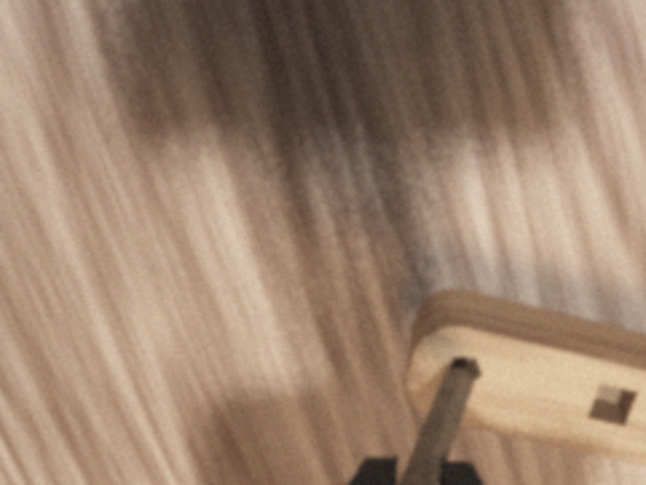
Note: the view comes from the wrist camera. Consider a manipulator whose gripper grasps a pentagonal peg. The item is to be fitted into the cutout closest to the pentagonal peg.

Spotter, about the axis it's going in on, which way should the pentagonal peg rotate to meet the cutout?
Clockwise
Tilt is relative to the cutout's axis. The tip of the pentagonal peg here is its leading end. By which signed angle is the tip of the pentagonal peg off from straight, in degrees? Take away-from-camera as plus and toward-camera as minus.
-5°
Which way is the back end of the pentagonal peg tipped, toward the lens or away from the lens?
Away from the lens
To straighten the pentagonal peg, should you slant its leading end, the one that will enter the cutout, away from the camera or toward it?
away
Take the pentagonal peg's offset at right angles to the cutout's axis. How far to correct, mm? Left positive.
-1.5 mm
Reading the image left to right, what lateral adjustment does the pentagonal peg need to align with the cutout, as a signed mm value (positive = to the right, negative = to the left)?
+1.5 mm
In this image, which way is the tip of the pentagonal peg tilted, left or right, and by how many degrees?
Right, 12 degrees
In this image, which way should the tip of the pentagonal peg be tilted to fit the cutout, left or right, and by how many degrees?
Left, 12 degrees
